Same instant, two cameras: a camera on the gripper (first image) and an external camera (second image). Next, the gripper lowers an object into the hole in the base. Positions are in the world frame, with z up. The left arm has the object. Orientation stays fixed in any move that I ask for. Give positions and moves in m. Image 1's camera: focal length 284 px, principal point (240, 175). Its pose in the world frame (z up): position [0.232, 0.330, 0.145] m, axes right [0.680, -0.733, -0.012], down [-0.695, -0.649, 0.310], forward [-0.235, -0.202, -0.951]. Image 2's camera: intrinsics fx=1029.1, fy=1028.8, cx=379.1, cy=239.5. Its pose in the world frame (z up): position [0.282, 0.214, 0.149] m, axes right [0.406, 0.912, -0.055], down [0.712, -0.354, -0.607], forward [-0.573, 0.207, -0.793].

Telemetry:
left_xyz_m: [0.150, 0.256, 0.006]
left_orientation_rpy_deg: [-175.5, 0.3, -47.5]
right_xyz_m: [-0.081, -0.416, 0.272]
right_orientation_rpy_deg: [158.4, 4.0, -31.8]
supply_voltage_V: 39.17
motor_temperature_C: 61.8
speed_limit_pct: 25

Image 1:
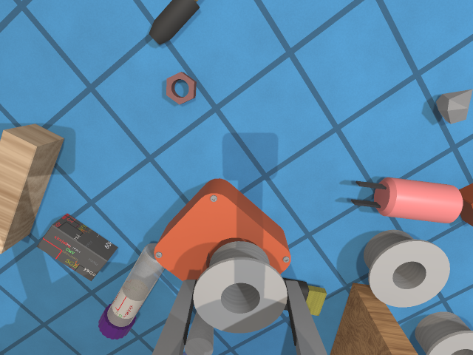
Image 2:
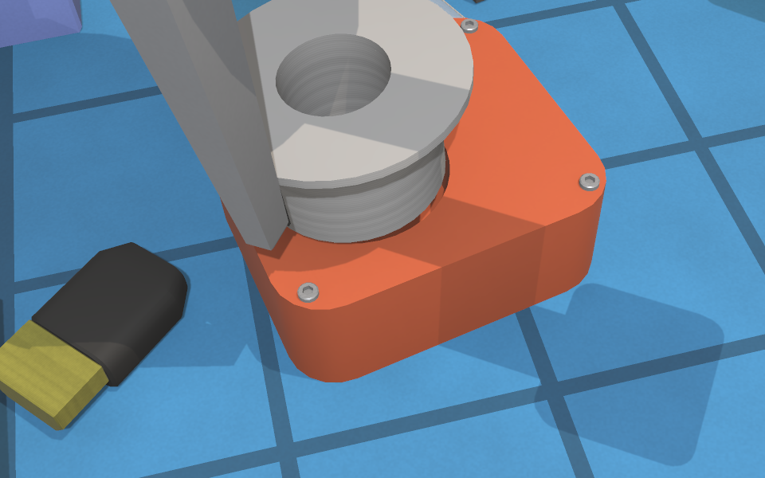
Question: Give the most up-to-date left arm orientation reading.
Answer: [-175.5, 0.3, -47.5]

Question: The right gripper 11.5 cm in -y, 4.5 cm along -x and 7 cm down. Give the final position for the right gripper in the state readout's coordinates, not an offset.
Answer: [-0.126, -0.531, 0.202]

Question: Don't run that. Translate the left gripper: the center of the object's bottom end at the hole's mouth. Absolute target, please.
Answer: [0.148, 0.258, 0.003]
